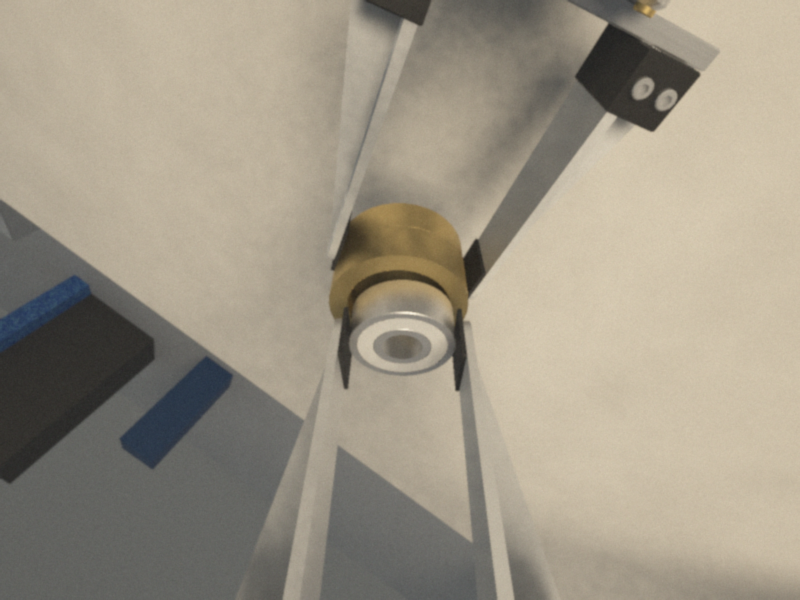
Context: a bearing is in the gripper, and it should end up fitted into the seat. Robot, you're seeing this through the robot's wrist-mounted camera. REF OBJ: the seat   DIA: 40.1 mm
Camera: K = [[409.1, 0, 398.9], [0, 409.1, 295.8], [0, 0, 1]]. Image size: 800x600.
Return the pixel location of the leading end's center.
(402, 315)

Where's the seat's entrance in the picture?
(398, 307)

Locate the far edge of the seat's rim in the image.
(398, 338)

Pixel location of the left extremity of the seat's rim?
(348, 306)

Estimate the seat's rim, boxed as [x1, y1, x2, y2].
[347, 271, 449, 338]

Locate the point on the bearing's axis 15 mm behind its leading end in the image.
(402, 346)

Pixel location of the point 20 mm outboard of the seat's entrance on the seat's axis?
(397, 349)

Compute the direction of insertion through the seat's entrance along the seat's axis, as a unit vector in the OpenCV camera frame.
[0.02, -0.73, 0.68]

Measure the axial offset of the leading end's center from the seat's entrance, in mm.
2.4 mm

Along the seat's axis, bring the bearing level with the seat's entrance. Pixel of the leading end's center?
(402, 310)

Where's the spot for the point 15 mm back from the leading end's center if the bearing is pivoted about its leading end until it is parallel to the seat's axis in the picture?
(402, 346)

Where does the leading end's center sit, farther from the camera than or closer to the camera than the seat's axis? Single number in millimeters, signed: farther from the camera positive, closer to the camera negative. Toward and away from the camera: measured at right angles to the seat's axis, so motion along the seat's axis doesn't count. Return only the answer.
1.8

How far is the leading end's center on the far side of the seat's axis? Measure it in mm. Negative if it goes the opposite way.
1.8
